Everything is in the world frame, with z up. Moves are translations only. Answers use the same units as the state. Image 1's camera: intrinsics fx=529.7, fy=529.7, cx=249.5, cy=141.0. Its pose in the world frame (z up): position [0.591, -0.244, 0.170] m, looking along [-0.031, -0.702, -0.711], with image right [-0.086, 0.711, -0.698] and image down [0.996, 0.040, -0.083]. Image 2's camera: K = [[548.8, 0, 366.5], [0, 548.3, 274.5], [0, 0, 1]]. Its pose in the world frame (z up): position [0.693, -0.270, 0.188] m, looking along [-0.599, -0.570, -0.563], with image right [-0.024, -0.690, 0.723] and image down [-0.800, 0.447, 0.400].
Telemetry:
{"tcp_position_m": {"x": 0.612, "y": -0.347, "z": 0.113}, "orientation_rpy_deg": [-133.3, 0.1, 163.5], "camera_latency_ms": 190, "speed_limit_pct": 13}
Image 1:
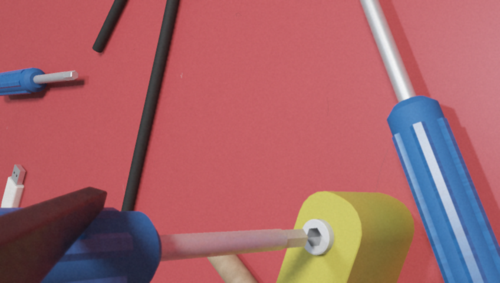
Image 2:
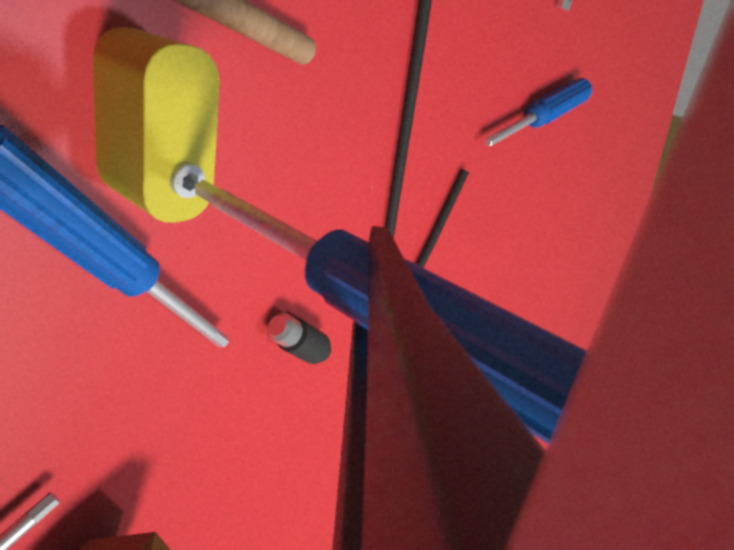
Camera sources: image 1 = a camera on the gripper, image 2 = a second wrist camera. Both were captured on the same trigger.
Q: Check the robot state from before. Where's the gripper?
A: {"x": 0.612, "y": -0.347, "z": 0.113}
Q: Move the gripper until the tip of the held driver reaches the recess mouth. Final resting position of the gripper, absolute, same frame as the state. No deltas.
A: {"x": 0.612, "y": -0.347, "z": 0.107}
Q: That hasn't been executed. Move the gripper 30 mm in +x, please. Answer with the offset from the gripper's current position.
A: {"x": 0.030, "y": 0.000, "z": 0.000}
